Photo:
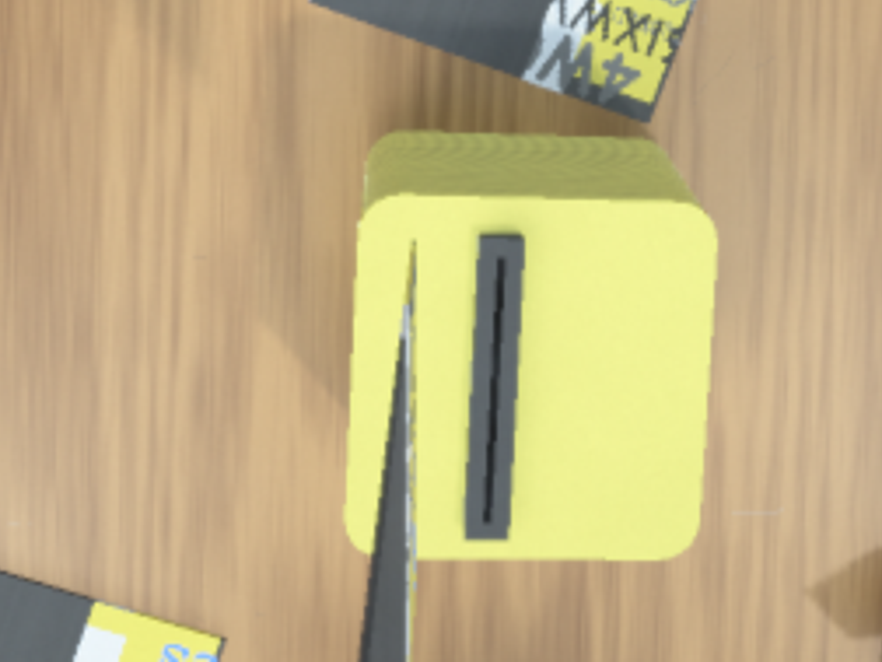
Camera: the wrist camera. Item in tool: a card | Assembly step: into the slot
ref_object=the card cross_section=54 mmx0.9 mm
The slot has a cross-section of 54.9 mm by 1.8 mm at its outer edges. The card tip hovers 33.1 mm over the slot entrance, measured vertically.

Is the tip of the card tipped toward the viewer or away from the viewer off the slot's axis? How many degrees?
away, 3 degrees
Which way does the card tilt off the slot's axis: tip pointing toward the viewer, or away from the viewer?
away
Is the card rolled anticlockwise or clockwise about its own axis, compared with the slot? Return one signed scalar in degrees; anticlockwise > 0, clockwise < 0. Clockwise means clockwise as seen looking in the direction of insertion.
+3
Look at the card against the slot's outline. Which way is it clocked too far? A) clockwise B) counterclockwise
B
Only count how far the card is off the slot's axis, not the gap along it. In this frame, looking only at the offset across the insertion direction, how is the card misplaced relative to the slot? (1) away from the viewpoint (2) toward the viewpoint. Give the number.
2
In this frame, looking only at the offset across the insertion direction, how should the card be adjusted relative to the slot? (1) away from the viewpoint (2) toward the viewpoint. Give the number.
1
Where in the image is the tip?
(414, 401)
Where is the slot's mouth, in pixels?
(494, 391)
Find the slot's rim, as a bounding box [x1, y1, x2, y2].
[483, 260, 505, 520]
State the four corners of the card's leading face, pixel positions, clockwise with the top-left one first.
(411, 247), (417, 247), (417, 555), (411, 555)
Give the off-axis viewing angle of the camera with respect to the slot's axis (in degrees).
32 degrees
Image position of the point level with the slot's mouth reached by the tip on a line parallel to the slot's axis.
(413, 299)
